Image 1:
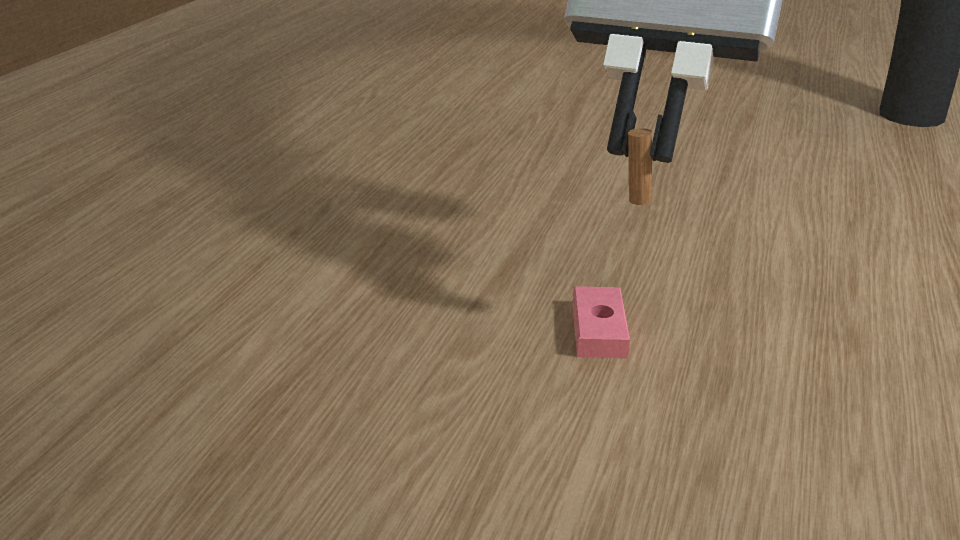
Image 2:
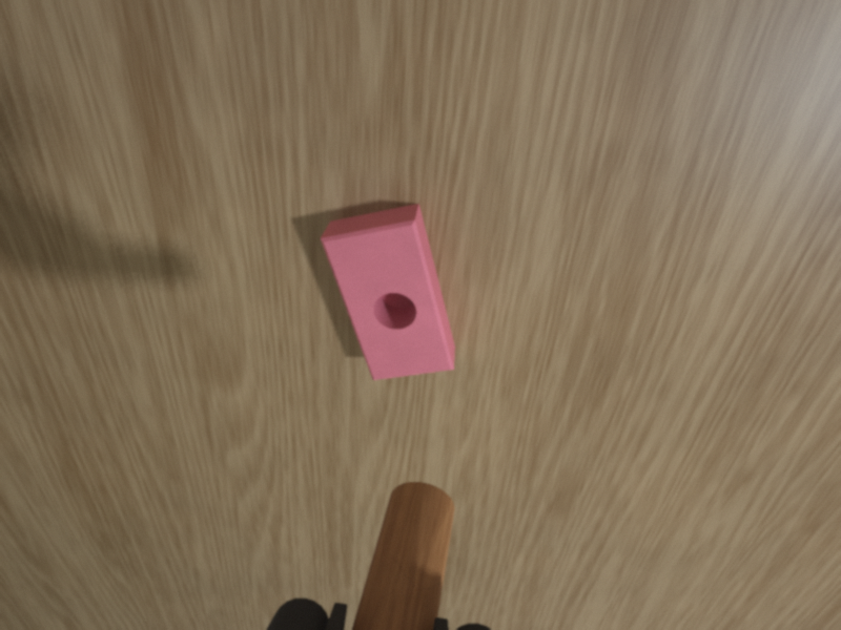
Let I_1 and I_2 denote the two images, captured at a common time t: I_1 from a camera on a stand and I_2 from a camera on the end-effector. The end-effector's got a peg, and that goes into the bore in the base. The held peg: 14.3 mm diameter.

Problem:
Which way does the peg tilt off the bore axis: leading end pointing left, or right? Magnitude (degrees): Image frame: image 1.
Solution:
right, 6°

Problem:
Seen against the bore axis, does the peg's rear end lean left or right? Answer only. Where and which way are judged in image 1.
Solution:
left
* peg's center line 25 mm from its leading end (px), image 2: [395, 621]
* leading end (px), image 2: [422, 504]

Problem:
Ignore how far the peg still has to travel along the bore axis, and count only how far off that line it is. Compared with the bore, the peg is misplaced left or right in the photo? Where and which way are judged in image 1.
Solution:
Right

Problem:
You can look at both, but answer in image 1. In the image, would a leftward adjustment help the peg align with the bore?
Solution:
Yes
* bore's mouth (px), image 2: [395, 311]
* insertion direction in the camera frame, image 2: [0.09, -0.54, 0.84]
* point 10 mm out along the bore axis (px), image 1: [603, 299]
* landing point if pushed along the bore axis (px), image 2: [441, 302]
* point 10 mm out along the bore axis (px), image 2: [391, 327]
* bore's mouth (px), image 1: [602, 311]
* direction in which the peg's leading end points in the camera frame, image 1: [0.09, 0.87, 0.48]
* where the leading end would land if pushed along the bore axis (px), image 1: [628, 311]
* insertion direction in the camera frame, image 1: [0.00, 0.86, 0.52]
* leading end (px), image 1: [640, 200]

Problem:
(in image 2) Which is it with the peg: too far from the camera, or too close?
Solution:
Too close to the camera, 7 mm.
